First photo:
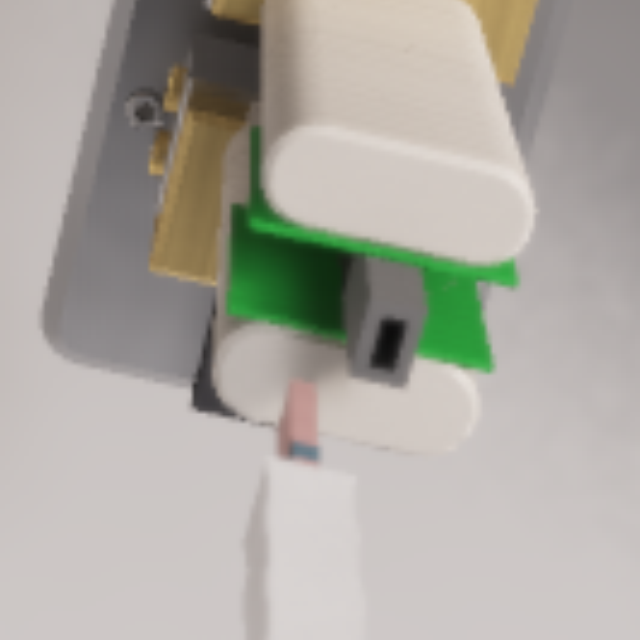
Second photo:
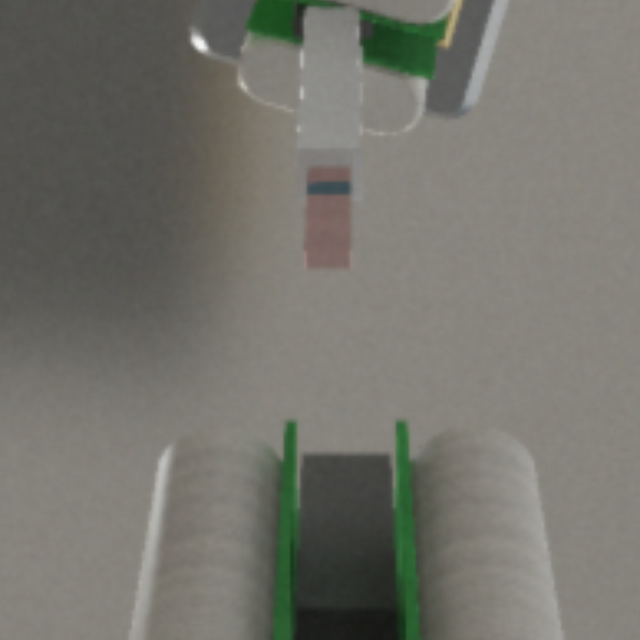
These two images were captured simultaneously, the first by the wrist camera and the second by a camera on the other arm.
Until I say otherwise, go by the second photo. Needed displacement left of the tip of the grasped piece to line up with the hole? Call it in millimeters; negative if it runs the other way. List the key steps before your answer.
Tip at (327, 260), hole at (346, 476)
Gap along the axis ≈ 17.7 mm
Pushed straight in, it lands at (325, 391)
Its miss has a component of 22.1 px left
Scale that way ≈ 12.45 px/mm
Offset = 22.1 / 12.45 = 1.8 mm
So: -1.8
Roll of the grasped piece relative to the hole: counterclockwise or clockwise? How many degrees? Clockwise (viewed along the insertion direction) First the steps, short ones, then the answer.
Across its tip, its midline runs from (304, 260) to (351, 260)
Matched to the hole, that would run from (304, 260) to (351, 260)
So it's rolled about 0°
So: 0°
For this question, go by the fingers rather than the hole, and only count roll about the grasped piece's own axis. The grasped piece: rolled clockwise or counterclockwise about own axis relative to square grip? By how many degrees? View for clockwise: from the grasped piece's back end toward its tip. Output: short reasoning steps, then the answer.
Across its tip, its midline runs from (304, 260) to (351, 260)
Square in the fingers, that would run from (304, 255) to (350, 265)
So it's rolled about 14° clockwise
So: 14° clockwise
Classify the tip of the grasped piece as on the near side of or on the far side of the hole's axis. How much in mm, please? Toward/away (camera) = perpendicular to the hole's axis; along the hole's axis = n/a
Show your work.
The second photo: tip at (327, 260), hole at (346, 476)
The first photo: tip at (296, 406), hole at (388, 344)
Let g be the gap along the axis, d the offset away from the second photo's camera, and s the offset to the right in the second photo
s ≈ -1.8 mm
In the second photo it looks 18.1 mm out along the axis: 0.67 g - 0.74 d - 0.01 s = 18.1
In the first photo it looks -7.3 mm across the axis (right is positive): 0.94 d - 0.35 s = -7.3
Solving: g = 17.7 mm, d = -8.4 mm
So: 8.4 mm to the near side
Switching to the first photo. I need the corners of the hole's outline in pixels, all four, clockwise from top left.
(382, 316), (408, 321), (394, 372), (368, 366)
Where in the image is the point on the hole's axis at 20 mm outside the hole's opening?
(403, 466)
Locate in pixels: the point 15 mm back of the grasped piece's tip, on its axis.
(299, 512)
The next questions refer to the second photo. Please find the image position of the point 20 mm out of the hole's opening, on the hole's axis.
(346, 322)
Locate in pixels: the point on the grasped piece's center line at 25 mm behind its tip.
(330, 123)
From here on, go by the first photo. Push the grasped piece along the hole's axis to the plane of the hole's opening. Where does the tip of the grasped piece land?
(293, 303)
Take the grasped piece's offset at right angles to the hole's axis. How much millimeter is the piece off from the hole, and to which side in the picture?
7.5 mm to the left
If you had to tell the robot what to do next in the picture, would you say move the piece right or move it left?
I'd say move it right.
